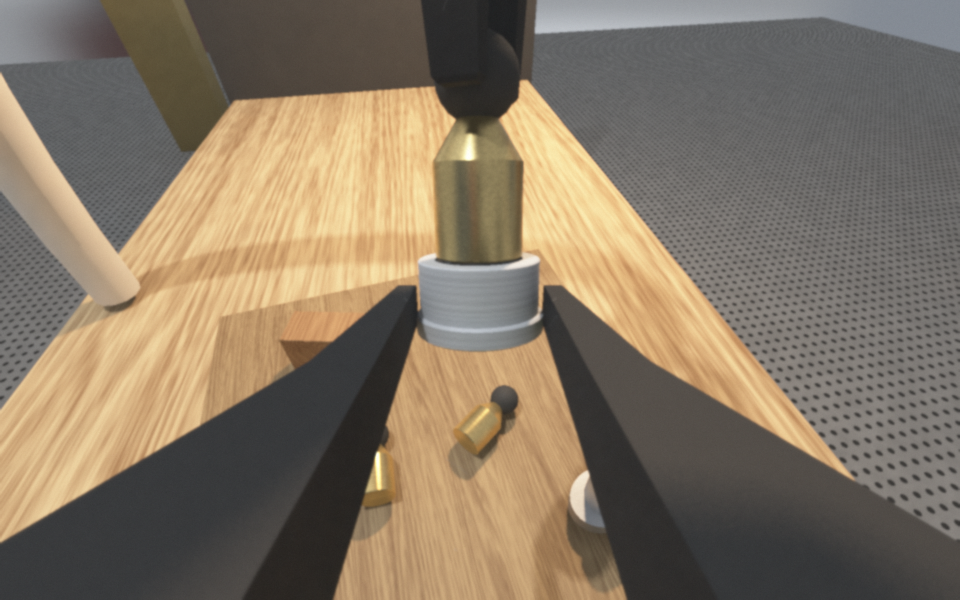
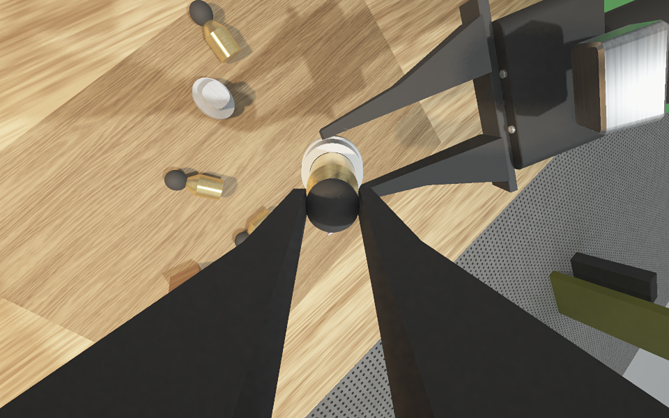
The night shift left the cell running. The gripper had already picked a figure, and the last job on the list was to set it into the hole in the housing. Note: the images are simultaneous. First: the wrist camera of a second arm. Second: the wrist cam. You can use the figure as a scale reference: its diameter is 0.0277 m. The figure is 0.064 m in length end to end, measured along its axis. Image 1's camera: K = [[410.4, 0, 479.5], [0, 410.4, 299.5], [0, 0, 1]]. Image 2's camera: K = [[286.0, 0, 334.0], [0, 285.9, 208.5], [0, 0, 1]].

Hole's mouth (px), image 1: (478, 258)
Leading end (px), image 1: (479, 255)
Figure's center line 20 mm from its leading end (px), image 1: (478, 191)
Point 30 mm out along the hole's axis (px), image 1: (477, 159)
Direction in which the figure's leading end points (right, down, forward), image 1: [0.01, 0.96, 0.26]
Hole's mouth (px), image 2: (332, 174)
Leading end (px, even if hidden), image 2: (332, 174)
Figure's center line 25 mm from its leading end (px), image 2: (332, 187)
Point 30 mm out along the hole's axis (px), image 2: (332, 190)
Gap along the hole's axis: 0.8 mm
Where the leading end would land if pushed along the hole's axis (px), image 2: (332, 174)
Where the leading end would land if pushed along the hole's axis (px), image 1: (479, 258)
